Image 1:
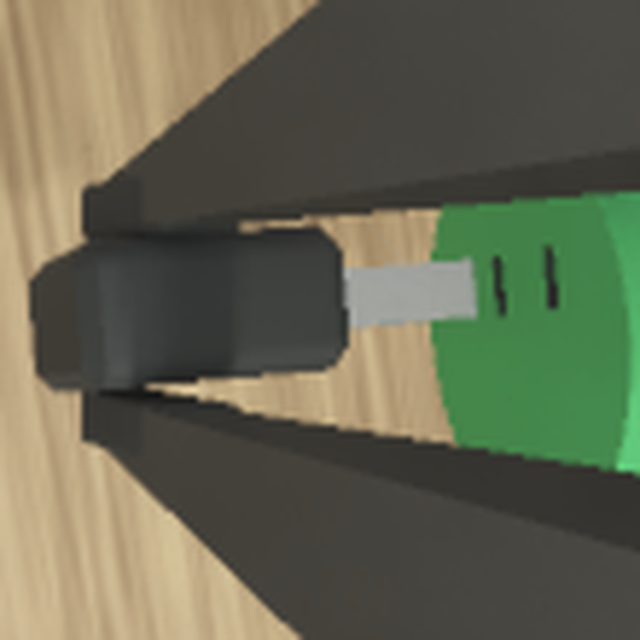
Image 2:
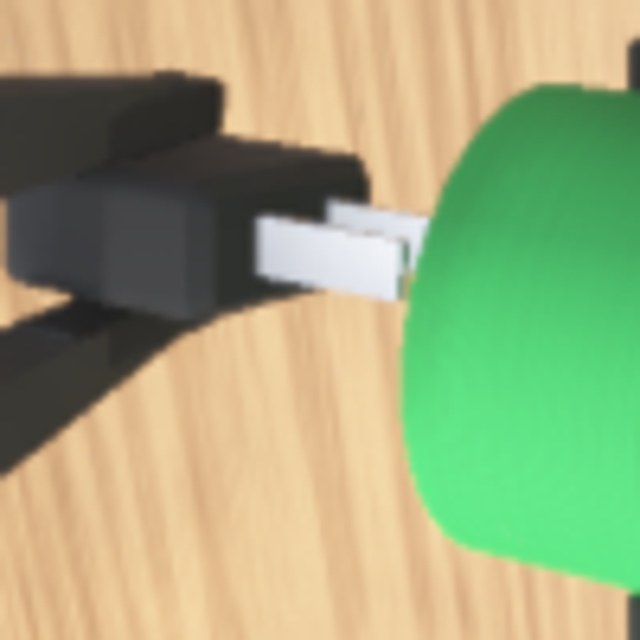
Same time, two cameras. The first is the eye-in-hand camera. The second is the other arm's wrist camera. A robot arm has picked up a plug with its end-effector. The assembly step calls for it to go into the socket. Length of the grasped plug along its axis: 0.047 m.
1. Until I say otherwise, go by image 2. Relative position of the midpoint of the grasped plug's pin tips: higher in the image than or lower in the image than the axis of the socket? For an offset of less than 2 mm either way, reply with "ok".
ok
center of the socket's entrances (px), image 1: (524, 282)
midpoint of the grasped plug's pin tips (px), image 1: (449, 292)
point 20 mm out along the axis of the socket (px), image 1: (365, 294)
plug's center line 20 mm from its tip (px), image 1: (286, 304)
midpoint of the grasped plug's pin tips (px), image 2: (439, 261)
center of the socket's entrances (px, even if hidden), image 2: (518, 271)
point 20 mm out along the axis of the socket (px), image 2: (356, 243)
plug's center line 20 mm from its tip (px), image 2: (284, 234)
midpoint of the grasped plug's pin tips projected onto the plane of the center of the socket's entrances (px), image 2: (518, 275)
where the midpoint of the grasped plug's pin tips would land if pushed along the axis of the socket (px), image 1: (524, 286)
